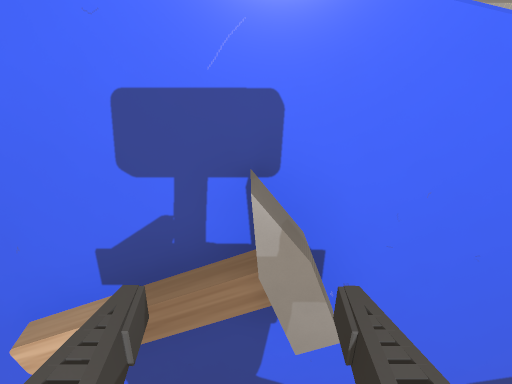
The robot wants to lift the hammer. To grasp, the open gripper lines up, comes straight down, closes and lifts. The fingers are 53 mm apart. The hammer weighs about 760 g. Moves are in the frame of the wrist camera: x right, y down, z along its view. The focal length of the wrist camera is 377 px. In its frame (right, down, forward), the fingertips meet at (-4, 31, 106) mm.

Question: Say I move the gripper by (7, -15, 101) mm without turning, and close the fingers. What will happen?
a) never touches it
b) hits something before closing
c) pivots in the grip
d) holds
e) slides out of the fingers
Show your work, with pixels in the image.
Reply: Open fingertips: (213, 220) and (309, 221)
Their height above the table: 21 mm
Way in: clear.
The fingers overlap it by 10 mm from their tips.
Width at the pads: 20 mm
Once gripped, the pads press on it about 15° from head-on.
Weight: about 760 g
Center of mass: (278, 281), 48 mm horizontally from the middle of where it's gripped
That's more twist than the pads can resist.
Answer: c

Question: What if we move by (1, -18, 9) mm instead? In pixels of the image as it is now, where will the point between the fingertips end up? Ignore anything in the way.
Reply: (244, 233)

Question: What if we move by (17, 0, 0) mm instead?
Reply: (300, 301)
